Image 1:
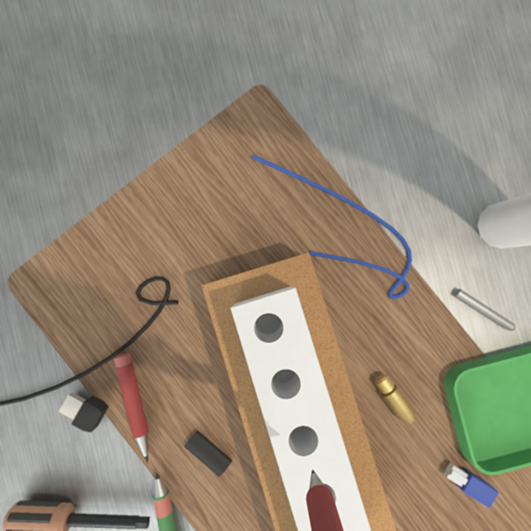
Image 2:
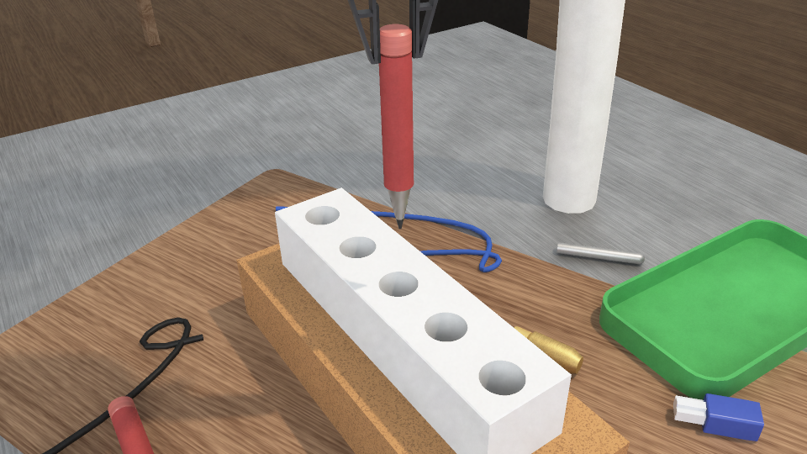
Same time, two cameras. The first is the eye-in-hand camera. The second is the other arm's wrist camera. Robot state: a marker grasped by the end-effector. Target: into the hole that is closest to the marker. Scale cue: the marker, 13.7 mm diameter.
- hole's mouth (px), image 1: (303, 441)
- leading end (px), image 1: (312, 470)
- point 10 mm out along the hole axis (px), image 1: (305, 448)
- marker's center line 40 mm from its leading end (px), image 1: (325, 521)
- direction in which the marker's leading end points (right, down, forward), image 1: [-0.01, 0.04, 1.00]
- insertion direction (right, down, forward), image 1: [-0.01, 0.04, 1.00]
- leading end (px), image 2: (400, 228)
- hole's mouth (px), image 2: (398, 283)
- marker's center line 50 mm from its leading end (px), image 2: (397, 133)
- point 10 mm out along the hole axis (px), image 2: (398, 268)
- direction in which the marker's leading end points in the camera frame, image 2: [0.02, 0.82, 0.56]
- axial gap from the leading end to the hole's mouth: 34.0 mm
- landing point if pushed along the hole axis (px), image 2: (401, 283)
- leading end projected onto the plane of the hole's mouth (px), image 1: (305, 441)
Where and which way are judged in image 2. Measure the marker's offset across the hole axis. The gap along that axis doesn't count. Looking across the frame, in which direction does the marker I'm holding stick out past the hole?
To the right.
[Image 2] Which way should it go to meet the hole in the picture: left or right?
Left
